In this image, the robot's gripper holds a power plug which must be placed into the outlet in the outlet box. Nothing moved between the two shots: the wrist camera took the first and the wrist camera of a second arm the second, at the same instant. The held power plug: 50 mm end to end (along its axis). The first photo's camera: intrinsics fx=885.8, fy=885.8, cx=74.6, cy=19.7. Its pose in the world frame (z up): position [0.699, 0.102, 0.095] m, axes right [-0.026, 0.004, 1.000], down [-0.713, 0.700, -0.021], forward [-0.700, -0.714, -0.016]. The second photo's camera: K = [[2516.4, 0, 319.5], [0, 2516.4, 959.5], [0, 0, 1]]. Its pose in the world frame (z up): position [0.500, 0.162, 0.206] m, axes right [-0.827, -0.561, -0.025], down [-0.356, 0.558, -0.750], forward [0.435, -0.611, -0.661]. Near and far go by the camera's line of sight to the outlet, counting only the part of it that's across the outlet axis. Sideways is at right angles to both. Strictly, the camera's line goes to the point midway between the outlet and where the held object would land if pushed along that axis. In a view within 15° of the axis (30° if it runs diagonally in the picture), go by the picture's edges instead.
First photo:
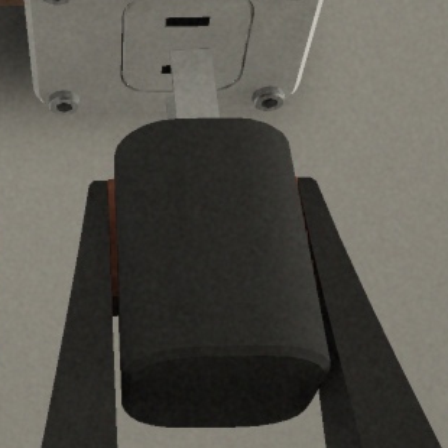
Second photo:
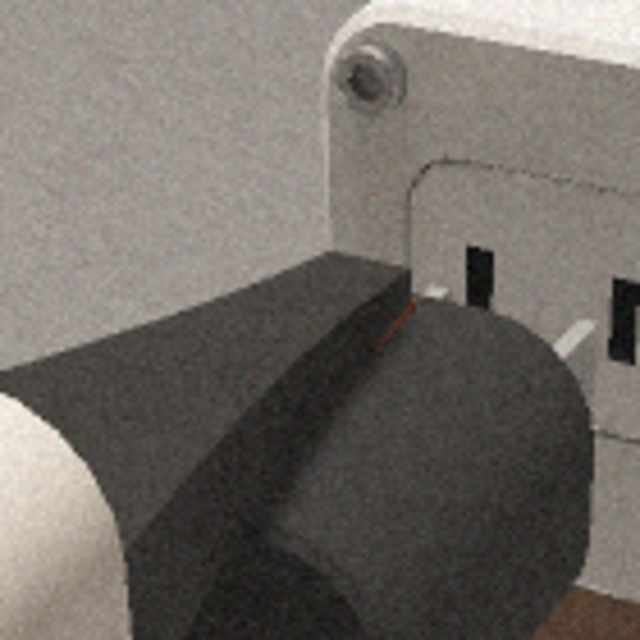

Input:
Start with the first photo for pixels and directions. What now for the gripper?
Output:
It's lined up and straight, so push it straight in.
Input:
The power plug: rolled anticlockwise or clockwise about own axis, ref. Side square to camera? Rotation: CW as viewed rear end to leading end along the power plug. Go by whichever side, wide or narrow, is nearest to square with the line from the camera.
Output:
Clockwise
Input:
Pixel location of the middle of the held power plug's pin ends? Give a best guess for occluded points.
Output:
[186, 74]
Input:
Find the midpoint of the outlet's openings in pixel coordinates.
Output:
[184, 46]
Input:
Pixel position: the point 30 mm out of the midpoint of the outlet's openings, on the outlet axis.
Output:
[202, 207]
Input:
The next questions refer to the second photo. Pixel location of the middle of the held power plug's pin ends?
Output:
[514, 339]
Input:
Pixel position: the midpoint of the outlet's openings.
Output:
[550, 305]
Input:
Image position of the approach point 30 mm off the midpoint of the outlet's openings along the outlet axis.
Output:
[375, 479]
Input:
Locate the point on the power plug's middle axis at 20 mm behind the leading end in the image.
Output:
[398, 456]
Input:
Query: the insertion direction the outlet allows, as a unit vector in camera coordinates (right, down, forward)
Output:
[0.48, -0.59, 0.65]
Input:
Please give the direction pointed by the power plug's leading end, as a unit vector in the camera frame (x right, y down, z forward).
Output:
[0.48, -0.59, 0.65]
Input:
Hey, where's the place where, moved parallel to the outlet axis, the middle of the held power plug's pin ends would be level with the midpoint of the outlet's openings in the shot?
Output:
[547, 306]
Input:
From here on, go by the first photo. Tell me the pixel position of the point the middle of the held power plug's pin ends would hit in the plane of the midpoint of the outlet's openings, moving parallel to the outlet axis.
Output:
[183, 45]
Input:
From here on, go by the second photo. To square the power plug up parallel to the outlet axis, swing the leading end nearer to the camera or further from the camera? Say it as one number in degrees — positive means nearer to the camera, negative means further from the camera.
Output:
0
